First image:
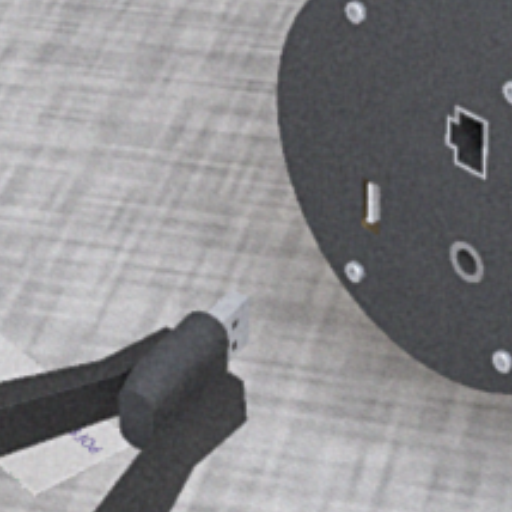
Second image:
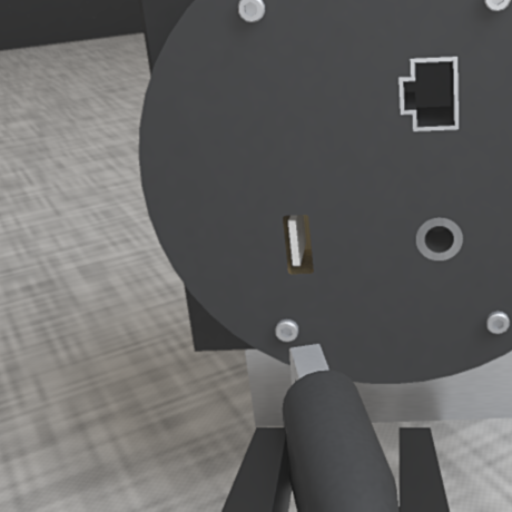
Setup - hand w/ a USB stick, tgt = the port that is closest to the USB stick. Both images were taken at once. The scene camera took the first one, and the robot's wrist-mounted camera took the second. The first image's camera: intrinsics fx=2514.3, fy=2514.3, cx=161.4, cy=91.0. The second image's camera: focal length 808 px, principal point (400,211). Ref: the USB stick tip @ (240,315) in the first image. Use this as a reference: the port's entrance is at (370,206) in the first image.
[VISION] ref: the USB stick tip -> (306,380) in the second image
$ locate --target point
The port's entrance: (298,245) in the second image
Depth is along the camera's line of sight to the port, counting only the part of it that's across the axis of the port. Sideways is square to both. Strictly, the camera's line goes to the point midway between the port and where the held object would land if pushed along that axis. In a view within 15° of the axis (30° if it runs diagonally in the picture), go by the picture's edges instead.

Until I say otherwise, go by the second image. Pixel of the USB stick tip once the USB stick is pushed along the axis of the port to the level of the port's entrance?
(330,259)
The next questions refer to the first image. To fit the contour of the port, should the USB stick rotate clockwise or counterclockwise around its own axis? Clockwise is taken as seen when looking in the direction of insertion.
Counterclockwise
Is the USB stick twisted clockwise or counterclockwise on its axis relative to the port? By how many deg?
Clockwise, 3°
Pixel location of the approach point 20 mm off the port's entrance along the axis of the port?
(301,244)
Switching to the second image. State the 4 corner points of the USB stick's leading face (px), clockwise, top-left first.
(289,347), (319,342), (322,411), (293,416)
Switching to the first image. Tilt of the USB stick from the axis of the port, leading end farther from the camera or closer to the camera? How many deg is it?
Farther, 11°
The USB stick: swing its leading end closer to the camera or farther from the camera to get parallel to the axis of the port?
Closer
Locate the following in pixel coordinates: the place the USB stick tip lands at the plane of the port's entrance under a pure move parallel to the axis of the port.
(390,232)
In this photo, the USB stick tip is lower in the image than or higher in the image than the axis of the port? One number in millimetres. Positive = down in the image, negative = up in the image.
7
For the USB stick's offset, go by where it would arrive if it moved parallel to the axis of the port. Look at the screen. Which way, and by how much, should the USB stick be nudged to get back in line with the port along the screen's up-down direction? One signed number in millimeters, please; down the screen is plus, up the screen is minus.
-7 mm
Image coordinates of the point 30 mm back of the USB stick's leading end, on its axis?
(158,397)
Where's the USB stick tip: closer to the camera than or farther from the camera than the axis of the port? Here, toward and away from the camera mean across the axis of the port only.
Closer
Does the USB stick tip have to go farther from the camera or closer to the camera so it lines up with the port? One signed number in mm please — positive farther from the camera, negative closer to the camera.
2
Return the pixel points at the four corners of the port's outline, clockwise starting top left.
(362,176), (379,186), (378,236), (361,226)
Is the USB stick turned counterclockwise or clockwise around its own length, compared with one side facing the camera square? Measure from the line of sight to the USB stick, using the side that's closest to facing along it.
Counterclockwise
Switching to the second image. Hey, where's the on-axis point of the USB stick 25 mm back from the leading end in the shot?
(341,490)
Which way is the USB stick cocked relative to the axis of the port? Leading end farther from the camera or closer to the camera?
Farther
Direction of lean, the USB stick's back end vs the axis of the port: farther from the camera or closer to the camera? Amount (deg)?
Closer, 5°
